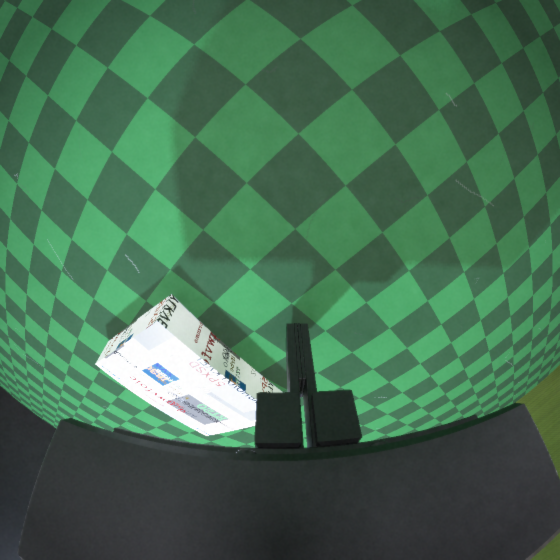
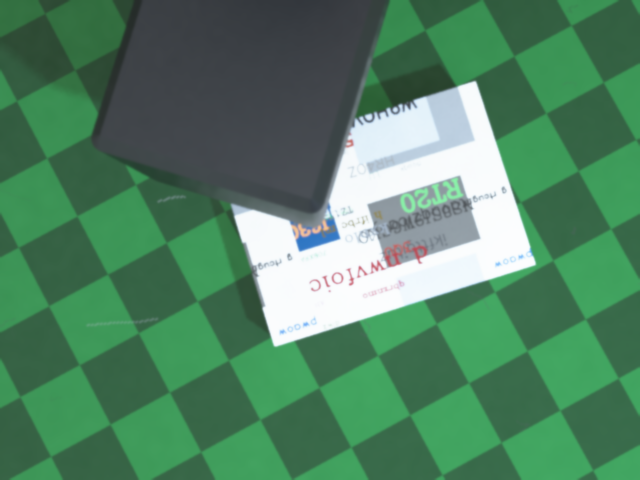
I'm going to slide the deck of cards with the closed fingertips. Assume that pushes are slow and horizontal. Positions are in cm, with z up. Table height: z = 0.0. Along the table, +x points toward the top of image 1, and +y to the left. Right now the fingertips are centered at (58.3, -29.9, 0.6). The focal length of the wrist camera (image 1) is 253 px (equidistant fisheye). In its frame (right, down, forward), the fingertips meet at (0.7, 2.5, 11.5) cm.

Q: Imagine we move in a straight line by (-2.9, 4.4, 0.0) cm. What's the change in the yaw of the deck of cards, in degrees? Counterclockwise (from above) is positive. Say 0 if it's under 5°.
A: 0

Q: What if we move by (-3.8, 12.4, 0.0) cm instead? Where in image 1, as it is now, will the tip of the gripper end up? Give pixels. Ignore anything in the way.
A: (105, 366)

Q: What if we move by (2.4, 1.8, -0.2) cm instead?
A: (255, 288)

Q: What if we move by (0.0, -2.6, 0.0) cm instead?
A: (350, 331)

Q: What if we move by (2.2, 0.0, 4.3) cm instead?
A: (308, 383)
